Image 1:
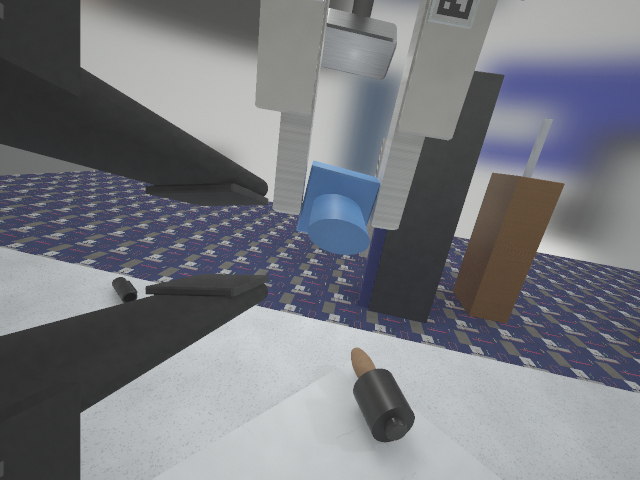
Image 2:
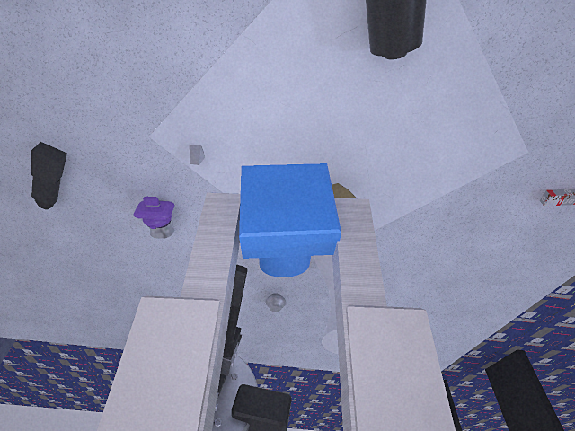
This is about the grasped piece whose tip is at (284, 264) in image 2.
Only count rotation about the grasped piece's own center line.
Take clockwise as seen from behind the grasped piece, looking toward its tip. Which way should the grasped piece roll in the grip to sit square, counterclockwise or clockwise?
clockwise
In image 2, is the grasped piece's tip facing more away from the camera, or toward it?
away
